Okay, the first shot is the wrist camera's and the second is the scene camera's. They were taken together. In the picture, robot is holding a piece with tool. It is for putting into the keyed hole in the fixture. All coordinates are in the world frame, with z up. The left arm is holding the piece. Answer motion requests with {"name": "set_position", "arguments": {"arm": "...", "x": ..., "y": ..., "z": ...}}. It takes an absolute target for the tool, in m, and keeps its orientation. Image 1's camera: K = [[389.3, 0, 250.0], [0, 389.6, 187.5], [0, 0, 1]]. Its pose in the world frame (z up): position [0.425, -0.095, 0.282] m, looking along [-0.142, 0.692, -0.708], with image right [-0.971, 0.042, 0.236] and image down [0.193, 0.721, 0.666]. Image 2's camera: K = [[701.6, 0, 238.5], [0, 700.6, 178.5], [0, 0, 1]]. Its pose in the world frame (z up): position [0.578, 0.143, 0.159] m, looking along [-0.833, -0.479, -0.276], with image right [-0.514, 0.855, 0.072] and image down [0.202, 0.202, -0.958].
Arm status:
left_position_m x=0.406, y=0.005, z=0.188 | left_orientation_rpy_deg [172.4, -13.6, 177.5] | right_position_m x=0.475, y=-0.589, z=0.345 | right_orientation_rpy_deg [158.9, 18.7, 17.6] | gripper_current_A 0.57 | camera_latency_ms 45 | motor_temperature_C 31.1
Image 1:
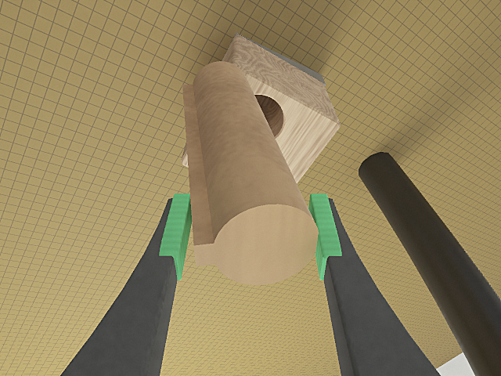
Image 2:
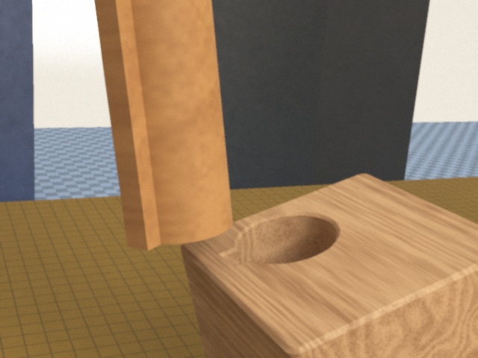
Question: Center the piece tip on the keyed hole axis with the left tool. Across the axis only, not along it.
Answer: {"name": "set_position", "arguments": {"arm": "left", "x": 0.387, "y": 0.031, "z": 0.196}}

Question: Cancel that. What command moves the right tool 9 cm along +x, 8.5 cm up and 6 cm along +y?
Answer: {"name": "set_position", "arguments": {"arm": "right", "x": 0.565, "y": -0.529, "z": 0.430}}
